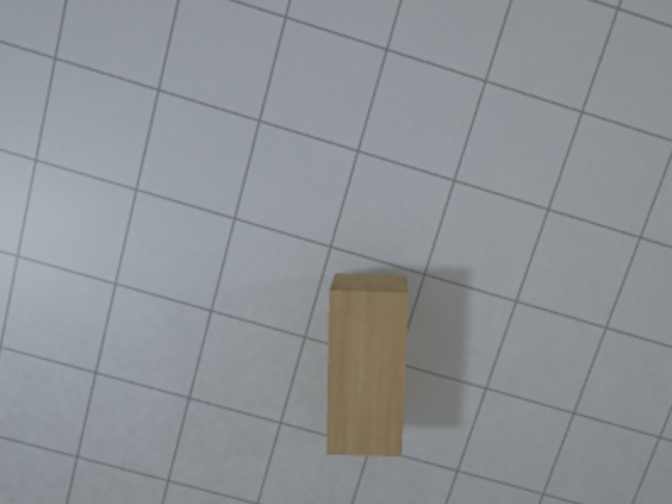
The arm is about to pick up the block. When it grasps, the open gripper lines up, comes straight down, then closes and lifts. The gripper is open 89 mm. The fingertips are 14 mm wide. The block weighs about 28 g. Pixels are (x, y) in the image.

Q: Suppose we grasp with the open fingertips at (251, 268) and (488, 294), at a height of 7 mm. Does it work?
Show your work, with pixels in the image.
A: Way in: clear.
The fingers overlap it by 21 mm from their tips.
Width at the pads: 27 mm
Once gripped, the pads press on it head-on.
Weight: about 28 g
Center of mass: (367, 362), 29 mm horizontally from the middle of where it's gripped
The pads can hold that.
Answer: Yes
